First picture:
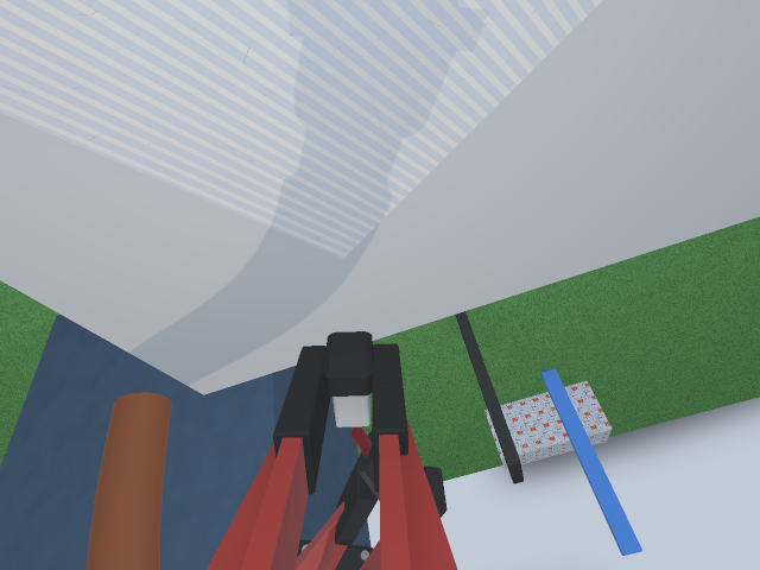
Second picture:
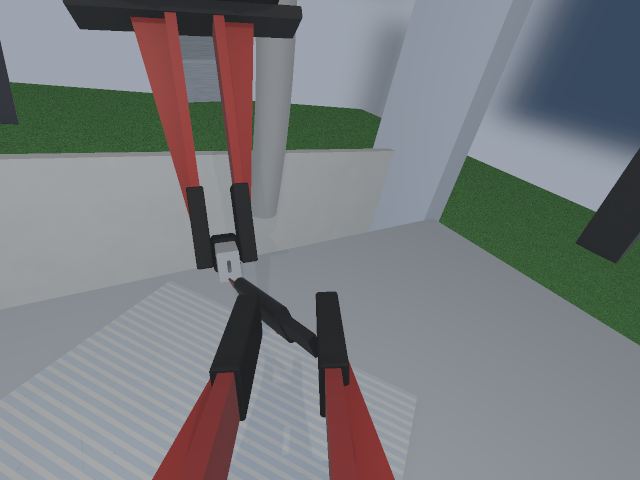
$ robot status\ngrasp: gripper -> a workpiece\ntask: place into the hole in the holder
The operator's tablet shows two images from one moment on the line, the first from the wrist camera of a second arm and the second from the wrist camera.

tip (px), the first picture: (354, 428)
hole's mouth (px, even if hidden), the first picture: (353, 406)
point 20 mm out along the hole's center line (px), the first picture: (357, 445)
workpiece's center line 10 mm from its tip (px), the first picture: (365, 445)
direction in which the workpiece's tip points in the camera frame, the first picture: [-0.34, -0.76, -0.55]
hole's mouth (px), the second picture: (229, 266)
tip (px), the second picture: (231, 282)
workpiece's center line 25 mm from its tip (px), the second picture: (261, 305)
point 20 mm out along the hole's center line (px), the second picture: (234, 285)
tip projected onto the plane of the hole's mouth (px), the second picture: (228, 270)
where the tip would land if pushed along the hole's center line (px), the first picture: (351, 401)

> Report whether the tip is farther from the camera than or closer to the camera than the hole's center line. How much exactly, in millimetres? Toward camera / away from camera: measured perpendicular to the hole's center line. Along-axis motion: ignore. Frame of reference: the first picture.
1.9 mm farther

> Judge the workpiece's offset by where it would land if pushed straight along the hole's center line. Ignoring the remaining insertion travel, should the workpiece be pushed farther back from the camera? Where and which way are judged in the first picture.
No.

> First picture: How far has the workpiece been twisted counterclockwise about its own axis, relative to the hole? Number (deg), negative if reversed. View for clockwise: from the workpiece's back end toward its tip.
21

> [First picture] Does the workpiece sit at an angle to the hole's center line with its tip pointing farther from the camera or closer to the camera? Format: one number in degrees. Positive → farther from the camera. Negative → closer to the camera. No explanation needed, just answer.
3

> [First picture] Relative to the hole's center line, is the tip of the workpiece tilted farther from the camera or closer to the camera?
farther

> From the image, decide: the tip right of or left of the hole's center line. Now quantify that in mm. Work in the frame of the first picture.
0.4 mm left

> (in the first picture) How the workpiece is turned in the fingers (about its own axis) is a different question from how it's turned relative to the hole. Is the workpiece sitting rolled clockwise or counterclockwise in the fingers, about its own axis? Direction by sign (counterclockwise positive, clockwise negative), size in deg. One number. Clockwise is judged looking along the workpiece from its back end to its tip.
22

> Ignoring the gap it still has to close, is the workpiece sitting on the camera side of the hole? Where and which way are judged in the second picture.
No

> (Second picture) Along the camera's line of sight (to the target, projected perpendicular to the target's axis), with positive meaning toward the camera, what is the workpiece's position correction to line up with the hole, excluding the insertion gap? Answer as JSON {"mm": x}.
{"mm": 1.7}

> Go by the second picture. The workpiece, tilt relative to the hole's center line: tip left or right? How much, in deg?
19 deg left

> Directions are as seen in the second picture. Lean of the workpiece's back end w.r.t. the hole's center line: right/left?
right
